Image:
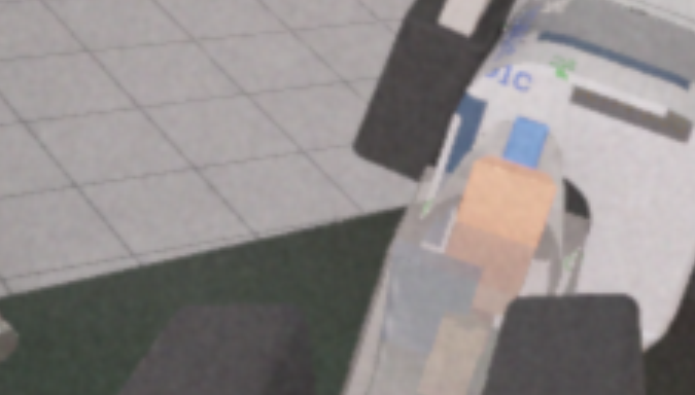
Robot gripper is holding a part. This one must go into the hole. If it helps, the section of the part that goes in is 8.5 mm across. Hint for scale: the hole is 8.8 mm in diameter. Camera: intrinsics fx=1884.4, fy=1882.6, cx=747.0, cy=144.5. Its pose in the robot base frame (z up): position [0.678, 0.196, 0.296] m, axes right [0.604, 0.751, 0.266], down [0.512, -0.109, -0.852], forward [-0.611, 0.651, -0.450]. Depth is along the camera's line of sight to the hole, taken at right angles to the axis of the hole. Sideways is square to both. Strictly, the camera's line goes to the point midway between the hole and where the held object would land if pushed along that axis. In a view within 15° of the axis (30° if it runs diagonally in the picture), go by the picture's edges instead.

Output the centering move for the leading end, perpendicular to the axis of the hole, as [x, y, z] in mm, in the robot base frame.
[2.9, 2.1, -4.5]
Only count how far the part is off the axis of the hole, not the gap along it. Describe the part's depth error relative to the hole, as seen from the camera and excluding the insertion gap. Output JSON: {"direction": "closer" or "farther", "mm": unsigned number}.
{"direction": "closer", "mm": 4.0}
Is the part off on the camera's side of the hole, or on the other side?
the camera's side
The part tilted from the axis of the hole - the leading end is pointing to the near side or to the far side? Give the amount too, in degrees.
1° to the far side
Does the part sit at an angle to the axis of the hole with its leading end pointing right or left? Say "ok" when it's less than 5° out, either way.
ok
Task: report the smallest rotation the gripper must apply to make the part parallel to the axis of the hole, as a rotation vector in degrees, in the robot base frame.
[1, 0, -3]
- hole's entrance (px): [543, 217]
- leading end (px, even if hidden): [517, 162]
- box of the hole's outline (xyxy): [496, 172, 591, 261]
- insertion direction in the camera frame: [0.04, -0.32, 0.95]
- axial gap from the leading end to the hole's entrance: 0.03 cm
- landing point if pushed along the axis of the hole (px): [518, 161]
